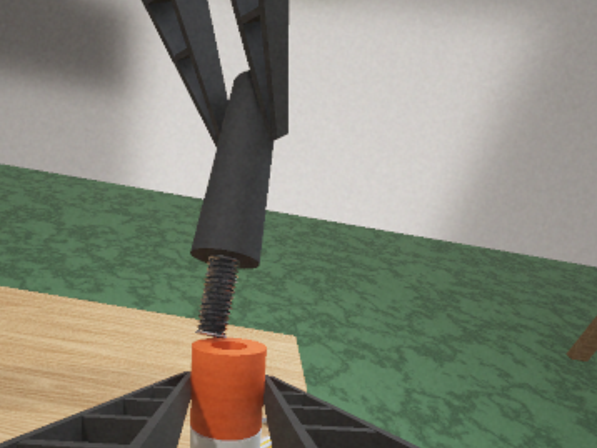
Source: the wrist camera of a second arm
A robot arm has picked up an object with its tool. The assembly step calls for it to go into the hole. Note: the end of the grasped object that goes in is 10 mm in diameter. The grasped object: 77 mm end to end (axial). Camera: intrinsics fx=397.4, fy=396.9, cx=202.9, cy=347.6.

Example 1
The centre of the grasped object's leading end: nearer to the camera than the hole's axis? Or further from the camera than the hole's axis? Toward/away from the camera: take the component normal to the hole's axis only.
Further
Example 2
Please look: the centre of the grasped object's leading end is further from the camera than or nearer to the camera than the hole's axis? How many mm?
5.1 mm further
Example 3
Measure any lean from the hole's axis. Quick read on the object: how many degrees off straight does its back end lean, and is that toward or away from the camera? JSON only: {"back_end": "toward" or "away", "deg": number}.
{"back_end": "away", "deg": 15}
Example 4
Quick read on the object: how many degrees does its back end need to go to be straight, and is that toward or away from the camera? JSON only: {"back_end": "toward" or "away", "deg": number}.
{"back_end": "toward", "deg": 15}
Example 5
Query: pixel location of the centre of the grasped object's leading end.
(210, 335)
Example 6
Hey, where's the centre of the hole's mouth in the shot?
(229, 345)
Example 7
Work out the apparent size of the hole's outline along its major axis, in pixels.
37
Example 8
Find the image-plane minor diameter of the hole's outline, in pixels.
9
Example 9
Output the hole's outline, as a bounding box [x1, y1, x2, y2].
[210, 341, 247, 350]
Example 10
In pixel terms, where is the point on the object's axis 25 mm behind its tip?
(225, 254)
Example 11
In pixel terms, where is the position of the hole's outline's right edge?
(247, 346)
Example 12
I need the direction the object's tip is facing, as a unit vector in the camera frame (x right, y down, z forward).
[-0.18, 0.98, -0.02]
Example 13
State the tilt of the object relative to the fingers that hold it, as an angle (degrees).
42
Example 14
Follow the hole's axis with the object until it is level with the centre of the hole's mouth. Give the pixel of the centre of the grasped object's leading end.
(210, 340)
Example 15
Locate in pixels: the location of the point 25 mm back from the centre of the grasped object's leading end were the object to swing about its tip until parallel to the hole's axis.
(213, 249)
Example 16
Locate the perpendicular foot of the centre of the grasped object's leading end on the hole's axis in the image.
(229, 340)
